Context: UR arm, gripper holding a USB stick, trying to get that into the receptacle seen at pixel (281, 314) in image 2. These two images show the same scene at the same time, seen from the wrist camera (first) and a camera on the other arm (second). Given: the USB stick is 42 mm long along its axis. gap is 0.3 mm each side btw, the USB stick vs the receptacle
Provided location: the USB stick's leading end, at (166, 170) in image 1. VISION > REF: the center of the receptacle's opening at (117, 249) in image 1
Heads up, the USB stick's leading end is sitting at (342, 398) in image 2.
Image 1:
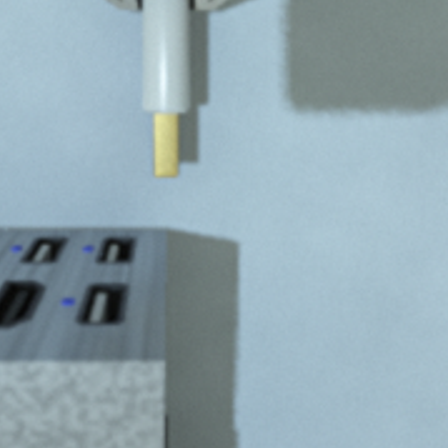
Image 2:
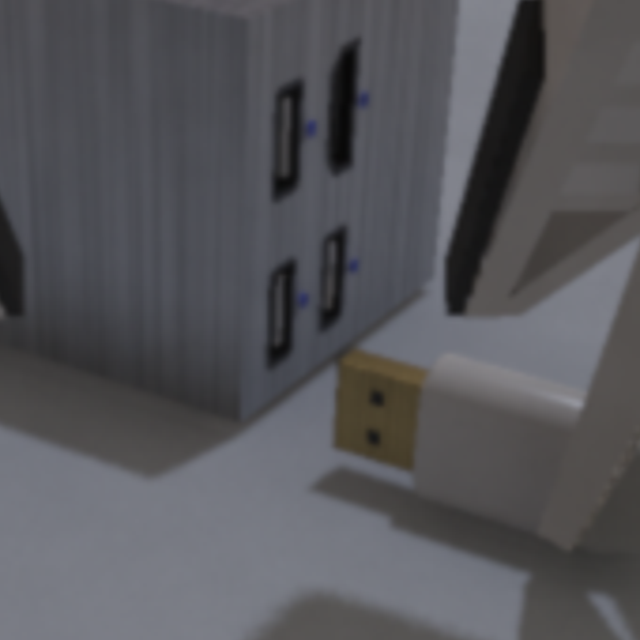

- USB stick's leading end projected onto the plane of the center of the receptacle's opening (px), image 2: (242, 366)
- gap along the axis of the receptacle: 14.6 mm
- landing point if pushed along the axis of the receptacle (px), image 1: (166, 243)
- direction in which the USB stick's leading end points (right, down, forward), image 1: [0.00, 0.99, 0.13]
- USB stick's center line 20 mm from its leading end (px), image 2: (491, 443)
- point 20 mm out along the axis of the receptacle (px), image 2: (419, 355)
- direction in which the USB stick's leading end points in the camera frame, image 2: [-0.86, -0.32, 0.40]

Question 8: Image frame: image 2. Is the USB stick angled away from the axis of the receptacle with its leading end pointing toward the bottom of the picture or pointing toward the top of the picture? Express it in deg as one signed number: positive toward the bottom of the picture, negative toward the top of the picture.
1
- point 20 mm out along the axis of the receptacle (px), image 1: (117, 145)

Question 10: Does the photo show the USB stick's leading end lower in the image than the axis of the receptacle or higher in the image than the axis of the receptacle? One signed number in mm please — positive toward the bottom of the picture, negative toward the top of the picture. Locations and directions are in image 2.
7.7

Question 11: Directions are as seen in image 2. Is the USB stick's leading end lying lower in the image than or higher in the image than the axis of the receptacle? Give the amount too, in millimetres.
7.7 mm lower

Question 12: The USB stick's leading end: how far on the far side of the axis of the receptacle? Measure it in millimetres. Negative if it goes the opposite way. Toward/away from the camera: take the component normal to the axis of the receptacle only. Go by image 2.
-6.2

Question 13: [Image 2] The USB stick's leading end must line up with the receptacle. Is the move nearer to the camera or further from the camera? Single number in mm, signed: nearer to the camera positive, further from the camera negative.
-6.2
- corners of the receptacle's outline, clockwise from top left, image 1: (106, 238), (133, 238), (128, 262), (99, 262)
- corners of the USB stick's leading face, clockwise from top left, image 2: (336, 360), (354, 346), (348, 434), (331, 448)
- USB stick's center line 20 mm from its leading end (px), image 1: (166, 65)
